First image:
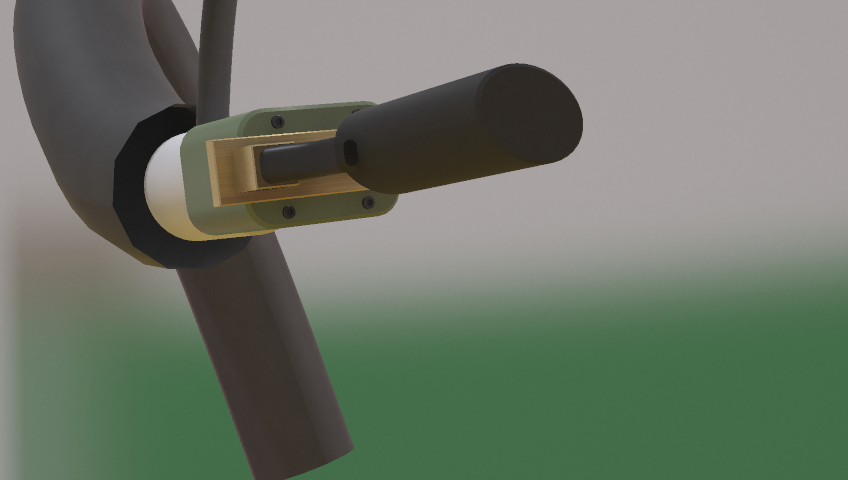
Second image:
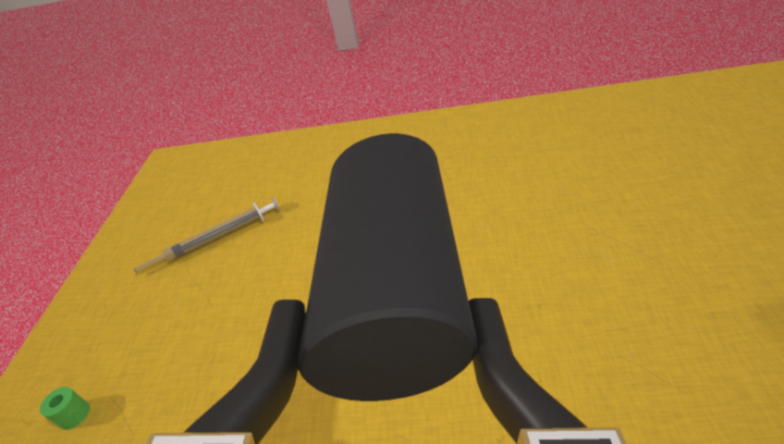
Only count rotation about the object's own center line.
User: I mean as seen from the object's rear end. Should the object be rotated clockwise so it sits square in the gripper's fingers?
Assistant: yes
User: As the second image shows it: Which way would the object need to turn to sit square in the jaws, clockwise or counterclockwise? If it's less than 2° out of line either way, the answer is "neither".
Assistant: clockwise
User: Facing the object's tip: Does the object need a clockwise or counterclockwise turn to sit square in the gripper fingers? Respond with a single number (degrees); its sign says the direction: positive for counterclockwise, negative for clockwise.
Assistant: +17
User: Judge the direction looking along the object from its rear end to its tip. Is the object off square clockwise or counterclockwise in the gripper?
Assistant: counterclockwise
